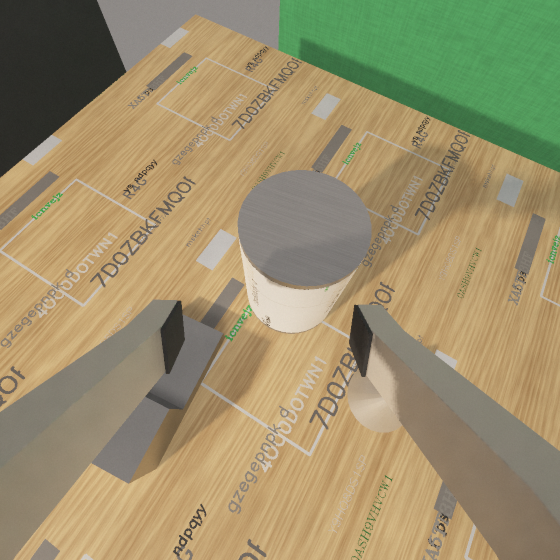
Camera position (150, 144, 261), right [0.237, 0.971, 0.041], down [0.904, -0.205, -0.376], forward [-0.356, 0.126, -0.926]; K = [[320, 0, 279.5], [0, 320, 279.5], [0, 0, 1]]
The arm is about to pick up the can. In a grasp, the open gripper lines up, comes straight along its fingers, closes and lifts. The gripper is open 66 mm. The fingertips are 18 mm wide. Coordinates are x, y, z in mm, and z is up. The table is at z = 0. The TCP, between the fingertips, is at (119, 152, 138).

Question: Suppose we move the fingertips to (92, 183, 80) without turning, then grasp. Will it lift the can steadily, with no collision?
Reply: No
